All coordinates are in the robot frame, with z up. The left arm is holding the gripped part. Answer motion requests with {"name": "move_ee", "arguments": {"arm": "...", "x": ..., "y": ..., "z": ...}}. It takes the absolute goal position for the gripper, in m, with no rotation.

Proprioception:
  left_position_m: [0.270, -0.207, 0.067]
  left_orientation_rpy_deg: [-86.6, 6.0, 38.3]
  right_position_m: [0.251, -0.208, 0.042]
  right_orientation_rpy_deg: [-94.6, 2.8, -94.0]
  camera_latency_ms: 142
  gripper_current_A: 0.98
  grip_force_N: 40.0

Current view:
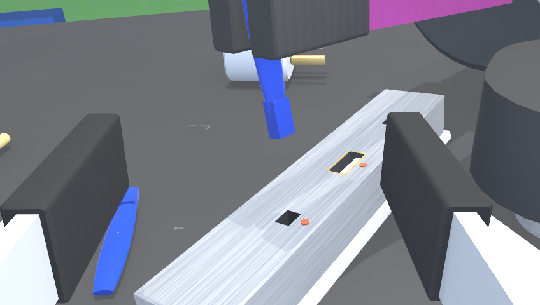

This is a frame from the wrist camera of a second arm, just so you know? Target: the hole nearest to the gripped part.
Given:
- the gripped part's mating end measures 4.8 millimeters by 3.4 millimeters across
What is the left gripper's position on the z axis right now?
0.067
